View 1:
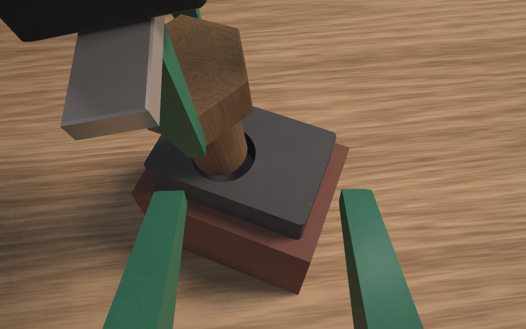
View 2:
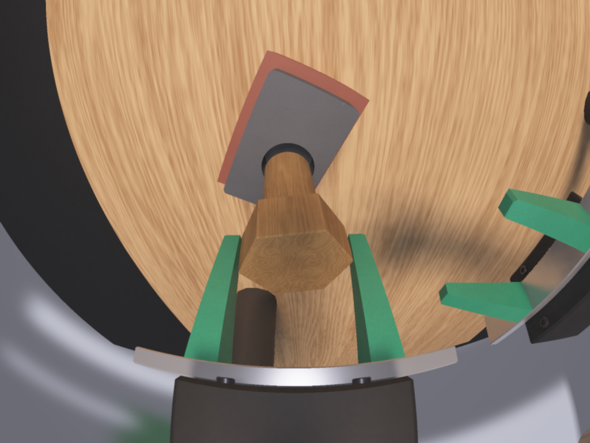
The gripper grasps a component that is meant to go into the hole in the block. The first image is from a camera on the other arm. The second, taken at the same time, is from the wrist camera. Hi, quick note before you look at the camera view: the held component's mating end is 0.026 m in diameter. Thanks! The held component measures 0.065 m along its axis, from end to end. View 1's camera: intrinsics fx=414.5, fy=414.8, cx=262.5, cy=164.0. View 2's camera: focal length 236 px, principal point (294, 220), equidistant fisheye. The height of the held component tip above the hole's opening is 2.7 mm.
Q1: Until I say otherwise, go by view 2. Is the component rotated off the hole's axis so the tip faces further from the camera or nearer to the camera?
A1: nearer
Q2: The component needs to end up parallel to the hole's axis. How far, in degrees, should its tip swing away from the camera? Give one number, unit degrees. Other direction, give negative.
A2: +4.9
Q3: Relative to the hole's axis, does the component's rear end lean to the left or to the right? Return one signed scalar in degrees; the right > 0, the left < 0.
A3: +4.6
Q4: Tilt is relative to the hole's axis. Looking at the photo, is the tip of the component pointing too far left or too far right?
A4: It's pointing too far left.
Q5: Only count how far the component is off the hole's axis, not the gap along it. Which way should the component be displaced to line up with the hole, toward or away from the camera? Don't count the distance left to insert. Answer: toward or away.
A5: toward
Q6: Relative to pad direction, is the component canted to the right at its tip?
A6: no
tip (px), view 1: (219, 150)
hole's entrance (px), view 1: (223, 153)
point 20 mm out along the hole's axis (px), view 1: (219, 129)
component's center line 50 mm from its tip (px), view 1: (195, 89)
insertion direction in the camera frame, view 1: [0.00, 0.48, 0.88]
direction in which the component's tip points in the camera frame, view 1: [0.08, 0.41, 0.91]
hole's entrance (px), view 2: (287, 167)
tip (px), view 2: (287, 172)
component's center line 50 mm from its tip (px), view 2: (293, 238)
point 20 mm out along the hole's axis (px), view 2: (286, 185)
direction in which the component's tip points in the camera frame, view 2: [-0.07, -0.70, 0.71]
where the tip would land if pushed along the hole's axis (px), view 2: (287, 169)
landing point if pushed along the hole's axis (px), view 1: (220, 153)
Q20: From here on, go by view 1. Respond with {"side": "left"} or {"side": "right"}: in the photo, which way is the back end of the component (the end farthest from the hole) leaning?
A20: {"side": "left"}
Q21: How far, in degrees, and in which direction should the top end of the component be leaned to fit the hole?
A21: 5.7° to the right
